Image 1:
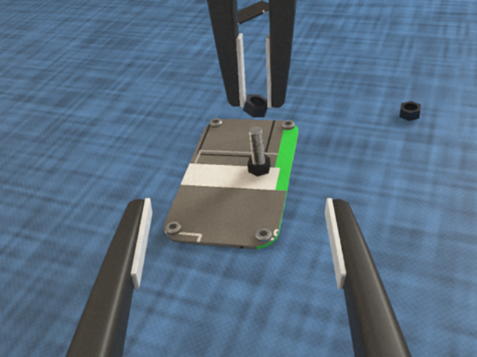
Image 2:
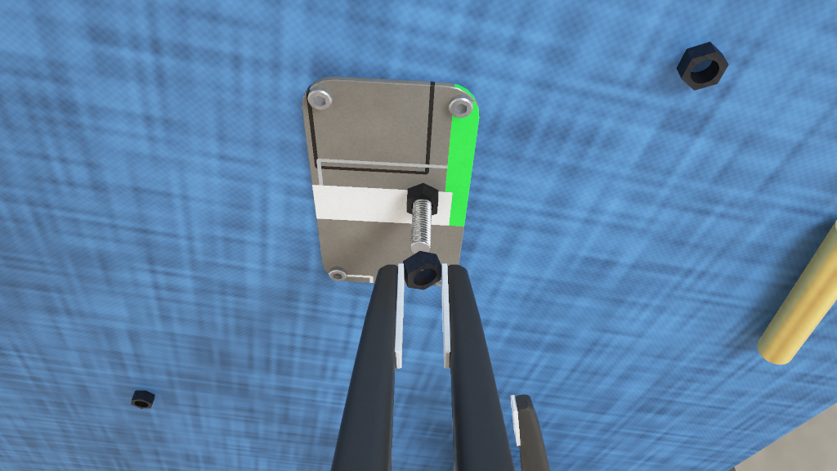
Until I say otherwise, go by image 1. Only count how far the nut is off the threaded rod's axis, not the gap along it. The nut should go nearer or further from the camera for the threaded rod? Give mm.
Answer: Nearer, 3.0 mm.
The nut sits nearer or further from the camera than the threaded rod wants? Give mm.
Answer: Further, 3.0 mm.
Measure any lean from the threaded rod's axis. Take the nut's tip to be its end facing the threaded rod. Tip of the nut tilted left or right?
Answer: Left
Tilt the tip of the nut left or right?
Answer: Right
